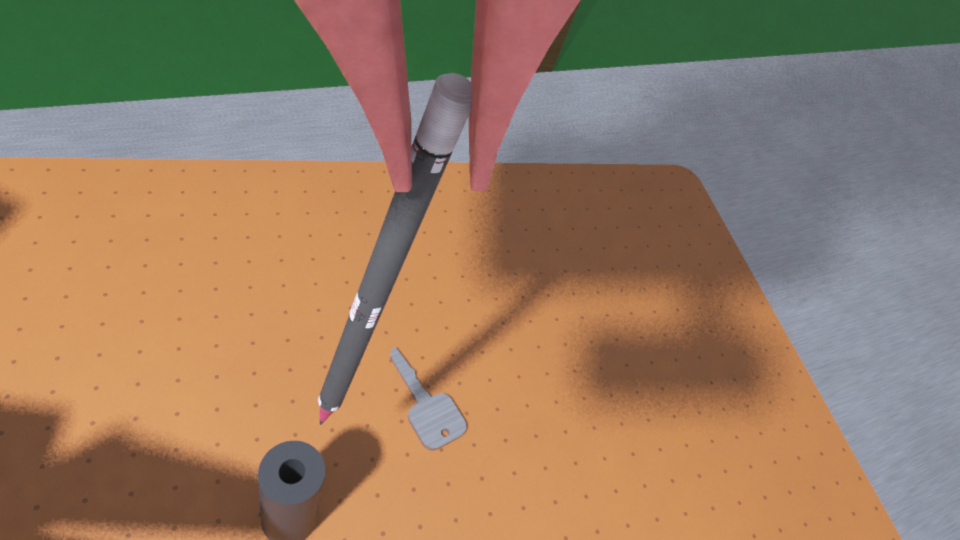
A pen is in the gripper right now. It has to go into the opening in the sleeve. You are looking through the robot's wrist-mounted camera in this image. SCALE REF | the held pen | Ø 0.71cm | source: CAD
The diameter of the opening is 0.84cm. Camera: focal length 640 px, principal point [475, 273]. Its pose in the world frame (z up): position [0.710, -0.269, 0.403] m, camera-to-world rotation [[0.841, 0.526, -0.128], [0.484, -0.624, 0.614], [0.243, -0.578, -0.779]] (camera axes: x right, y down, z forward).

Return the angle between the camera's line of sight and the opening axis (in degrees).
19°
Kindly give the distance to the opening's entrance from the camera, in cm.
22.7 cm
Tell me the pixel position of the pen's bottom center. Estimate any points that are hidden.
[320, 423]
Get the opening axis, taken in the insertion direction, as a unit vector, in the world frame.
[0.00, 0.00, -1.00]
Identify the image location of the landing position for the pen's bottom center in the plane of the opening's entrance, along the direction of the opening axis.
[317, 445]
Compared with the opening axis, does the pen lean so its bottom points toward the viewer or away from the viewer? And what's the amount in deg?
Toward, 1°
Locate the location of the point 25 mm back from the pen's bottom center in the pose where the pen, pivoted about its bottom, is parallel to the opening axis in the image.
[325, 389]
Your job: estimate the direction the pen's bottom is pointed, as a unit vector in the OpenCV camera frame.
[-0.34, 0.58, 0.74]
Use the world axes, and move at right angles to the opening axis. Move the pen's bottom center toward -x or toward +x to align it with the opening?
-x
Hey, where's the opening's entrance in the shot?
[292, 471]
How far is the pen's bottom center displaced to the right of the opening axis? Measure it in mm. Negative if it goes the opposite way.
7.5
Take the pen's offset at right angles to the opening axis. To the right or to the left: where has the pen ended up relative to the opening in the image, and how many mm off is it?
To the right, 7.5 mm
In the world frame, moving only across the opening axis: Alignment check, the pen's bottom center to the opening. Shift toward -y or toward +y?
-y
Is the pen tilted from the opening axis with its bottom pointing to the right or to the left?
Left
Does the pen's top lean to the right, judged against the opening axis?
Yes
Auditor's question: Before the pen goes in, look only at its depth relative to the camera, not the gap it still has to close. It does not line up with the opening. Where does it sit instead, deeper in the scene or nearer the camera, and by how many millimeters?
Deeper in the scene, 9.0 mm
